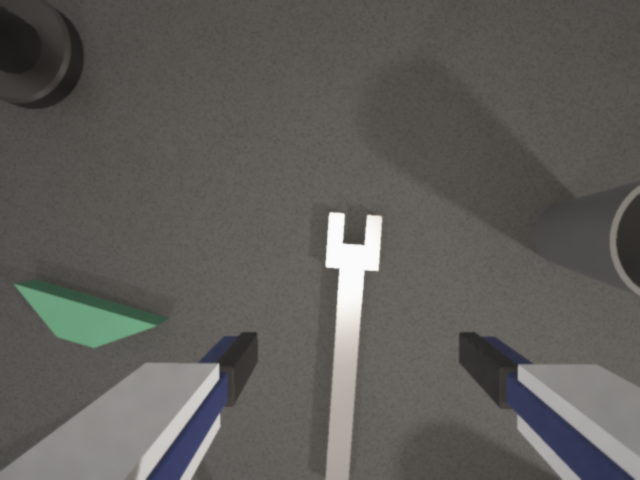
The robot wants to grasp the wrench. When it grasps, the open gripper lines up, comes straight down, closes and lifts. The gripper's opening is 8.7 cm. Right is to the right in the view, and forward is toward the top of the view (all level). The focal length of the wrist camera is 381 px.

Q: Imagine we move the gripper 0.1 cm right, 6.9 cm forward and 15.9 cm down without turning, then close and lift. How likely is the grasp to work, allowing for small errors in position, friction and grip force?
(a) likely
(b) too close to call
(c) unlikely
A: c
